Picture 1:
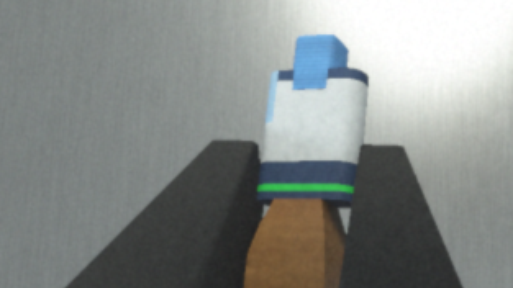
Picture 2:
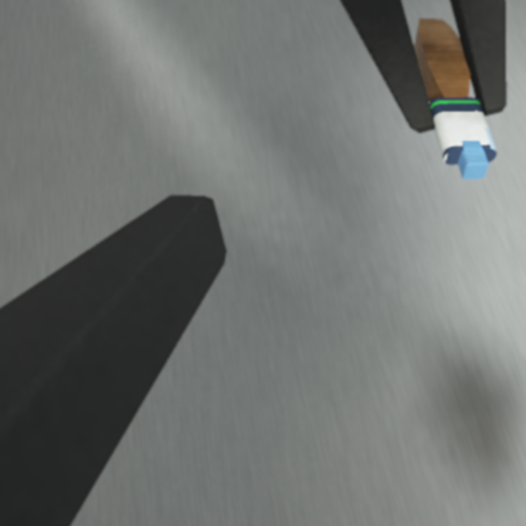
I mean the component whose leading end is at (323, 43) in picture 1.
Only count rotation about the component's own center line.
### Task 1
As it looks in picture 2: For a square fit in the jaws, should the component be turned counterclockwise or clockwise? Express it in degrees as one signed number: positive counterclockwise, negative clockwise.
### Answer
17
